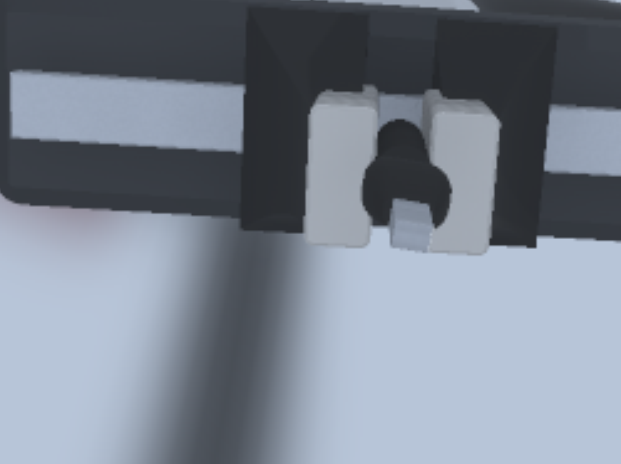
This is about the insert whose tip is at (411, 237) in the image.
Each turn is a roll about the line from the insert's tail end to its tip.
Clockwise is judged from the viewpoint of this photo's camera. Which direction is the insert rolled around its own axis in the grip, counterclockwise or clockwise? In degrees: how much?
clockwise, 6.1°

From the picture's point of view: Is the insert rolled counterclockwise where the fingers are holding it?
no

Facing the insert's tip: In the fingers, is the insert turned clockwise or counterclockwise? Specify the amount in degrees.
clockwise, 6.1°
